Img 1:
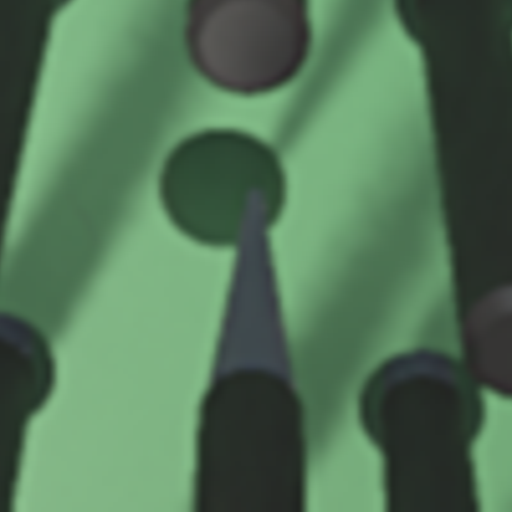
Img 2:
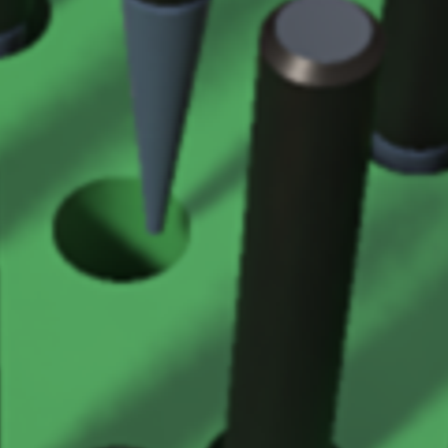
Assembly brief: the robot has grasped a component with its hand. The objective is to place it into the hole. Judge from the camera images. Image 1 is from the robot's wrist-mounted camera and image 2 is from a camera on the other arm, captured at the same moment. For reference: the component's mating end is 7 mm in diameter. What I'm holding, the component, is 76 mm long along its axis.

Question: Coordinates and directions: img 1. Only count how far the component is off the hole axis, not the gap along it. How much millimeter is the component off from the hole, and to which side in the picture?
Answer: 2.8 mm to the right
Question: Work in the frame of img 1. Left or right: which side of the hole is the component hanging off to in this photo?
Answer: right
